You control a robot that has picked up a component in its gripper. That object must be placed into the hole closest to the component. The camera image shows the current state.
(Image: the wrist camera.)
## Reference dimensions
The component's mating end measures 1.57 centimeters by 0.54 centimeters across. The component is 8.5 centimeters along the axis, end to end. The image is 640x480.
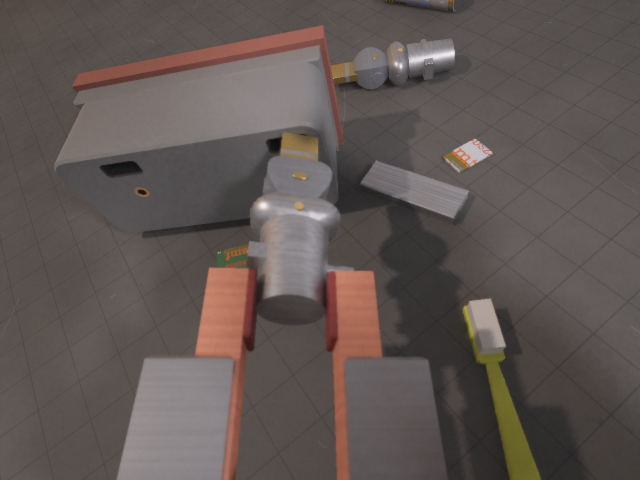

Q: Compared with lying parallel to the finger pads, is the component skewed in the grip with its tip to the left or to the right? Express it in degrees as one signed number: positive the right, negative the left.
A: 1
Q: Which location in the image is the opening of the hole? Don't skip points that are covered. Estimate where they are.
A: (288, 143)
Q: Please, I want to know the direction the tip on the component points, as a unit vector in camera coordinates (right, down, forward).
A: [0.00, -0.77, 0.63]
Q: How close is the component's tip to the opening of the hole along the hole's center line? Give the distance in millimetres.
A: 2.6 mm
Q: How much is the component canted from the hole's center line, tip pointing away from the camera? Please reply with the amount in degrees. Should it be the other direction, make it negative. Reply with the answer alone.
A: 7
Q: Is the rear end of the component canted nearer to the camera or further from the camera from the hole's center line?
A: Nearer
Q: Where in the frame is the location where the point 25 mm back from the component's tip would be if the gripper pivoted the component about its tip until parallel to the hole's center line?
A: (298, 182)
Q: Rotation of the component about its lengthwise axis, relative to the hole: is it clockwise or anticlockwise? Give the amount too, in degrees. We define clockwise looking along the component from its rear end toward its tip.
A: Clockwise, 22°
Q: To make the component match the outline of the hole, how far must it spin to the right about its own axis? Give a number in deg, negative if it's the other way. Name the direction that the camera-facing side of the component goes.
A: -22
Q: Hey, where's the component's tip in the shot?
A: (299, 139)
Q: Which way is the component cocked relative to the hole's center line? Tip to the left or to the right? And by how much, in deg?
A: Right, 1°
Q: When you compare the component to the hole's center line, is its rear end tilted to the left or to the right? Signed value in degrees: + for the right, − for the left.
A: -1
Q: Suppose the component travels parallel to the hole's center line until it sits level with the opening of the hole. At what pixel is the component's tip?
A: (299, 135)
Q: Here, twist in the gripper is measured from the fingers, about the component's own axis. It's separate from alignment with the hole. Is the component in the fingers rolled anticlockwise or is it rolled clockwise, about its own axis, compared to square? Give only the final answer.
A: Clockwise
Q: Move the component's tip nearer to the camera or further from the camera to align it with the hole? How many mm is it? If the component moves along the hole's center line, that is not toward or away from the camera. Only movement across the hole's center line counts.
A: Further, 5.4 mm
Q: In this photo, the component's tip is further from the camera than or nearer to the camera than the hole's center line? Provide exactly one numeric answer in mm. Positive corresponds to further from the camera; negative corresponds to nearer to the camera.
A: -5.4
